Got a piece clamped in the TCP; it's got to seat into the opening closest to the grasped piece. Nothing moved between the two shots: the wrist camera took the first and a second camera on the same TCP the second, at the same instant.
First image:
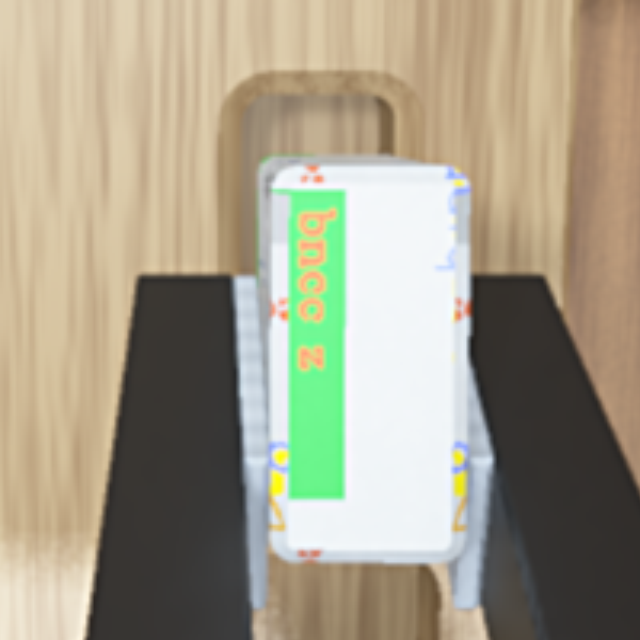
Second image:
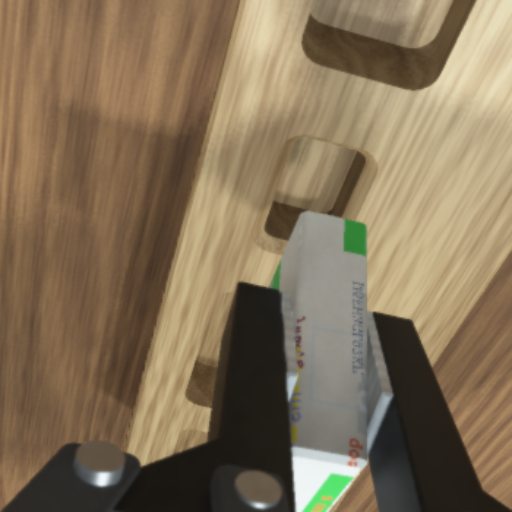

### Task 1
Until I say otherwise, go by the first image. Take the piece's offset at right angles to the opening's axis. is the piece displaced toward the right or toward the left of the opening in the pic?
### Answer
toward the left
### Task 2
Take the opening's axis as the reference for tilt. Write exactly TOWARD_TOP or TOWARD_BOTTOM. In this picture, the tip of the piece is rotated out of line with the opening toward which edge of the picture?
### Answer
TOWARD_BOTTOM
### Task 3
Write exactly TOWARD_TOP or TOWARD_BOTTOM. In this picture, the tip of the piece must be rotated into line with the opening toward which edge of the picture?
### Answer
TOWARD_TOP
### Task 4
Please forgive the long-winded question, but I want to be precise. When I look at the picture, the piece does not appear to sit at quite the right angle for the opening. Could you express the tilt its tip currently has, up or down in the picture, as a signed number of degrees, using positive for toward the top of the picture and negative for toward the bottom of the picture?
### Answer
-6°
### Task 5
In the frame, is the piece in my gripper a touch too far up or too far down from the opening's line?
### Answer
down
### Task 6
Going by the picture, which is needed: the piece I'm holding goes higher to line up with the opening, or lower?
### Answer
higher
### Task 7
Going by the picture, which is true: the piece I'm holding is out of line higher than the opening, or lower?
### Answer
lower
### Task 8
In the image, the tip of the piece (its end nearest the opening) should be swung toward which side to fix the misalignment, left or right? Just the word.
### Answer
left
